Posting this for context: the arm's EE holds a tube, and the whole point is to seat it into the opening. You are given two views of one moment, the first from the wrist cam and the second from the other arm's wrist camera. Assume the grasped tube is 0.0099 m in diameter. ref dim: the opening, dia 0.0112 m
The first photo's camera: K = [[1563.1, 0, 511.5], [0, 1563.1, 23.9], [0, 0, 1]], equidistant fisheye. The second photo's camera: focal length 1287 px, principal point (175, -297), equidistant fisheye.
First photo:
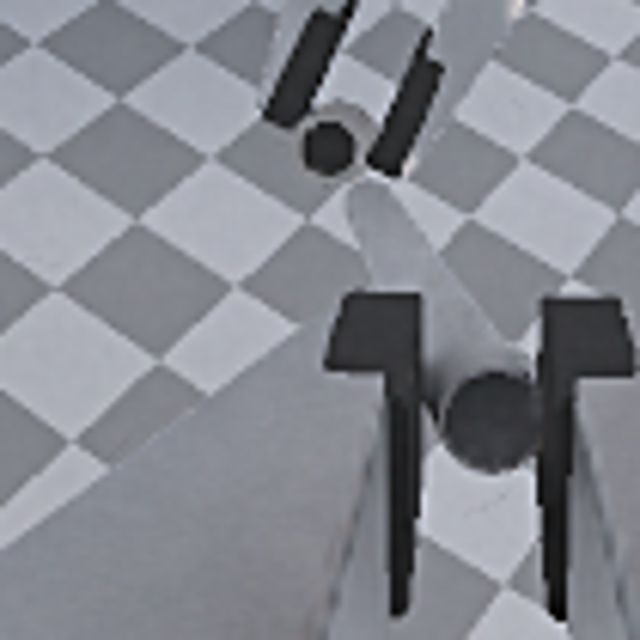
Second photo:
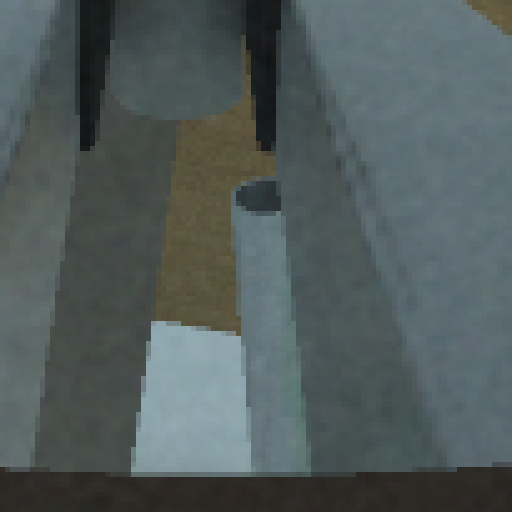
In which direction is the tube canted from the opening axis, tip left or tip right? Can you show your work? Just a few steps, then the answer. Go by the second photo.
Tip at (268, 195)
30 mm back along its center line: (280, 372)
If it were straight, that would be at (258, 375)
The difference has a component of 21.6 px right
At about 7.19 px/mm, that's 21.6 / 7.19 = 3.0 mm
Its back end leans asin(3.0 / 30) = 6° that way, so its tip points left
Answer: Left
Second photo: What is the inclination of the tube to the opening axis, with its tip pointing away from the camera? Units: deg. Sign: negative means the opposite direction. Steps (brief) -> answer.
Tip at (268, 195)
30 mm back along its center line: (280, 372)
If it were straight, that would be at (258, 375)
The difference has a component of 2.2 px farther from the camera
At about 4.21 px/mm, that's 2.2 / 4.21 = 0.5 mm
Its back end leans asin(0.5 / 30) = 1° that way, so its tip points closer to the camera
Answer: -1
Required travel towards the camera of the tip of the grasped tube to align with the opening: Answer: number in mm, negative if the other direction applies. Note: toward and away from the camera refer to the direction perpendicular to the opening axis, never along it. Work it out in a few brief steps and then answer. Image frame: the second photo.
Tip at (268, 195), opening at (177, 91)
Gap along the axis ≈ 17.7 mm
Pushed straight in, it lands at (274, 73)
Its miss has a component of 20.3 px farther from the camera
Scale that way ≈ 3.38 px/mm
Offset = 20.3 / 3.38 = 6.0 mm
Answer: 6.0
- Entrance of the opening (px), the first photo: (328, 148)
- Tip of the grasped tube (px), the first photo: (369, 204)
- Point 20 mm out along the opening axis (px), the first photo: (323, 151)
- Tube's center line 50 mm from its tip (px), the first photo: (390, 241)
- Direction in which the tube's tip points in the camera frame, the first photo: [-0.16, 0.00, 0.99]
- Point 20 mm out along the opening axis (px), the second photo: (175, 231)
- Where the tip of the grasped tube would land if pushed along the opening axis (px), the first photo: (370, 198)
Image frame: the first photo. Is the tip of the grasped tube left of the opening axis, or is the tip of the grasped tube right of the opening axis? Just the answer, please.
Right
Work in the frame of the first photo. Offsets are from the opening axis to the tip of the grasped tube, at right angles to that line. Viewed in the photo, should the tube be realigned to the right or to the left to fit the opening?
Left
